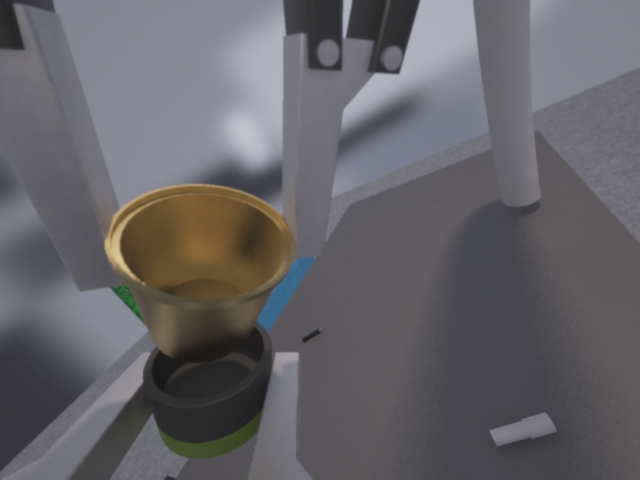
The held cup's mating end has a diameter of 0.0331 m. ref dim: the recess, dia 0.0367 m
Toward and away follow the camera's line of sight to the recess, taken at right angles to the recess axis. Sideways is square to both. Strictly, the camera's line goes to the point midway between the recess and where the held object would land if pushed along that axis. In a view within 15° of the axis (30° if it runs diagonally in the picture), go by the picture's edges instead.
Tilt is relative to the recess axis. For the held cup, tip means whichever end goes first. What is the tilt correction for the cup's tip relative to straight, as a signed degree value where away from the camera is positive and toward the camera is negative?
-21°

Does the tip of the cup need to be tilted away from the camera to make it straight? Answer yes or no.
no

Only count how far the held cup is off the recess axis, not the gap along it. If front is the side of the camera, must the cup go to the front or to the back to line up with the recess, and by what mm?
To the front, 2.2 mm.

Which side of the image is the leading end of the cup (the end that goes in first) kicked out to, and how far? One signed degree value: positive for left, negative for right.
8°

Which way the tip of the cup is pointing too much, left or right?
It points too much to the left.

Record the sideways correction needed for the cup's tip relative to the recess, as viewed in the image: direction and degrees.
Right, 8°
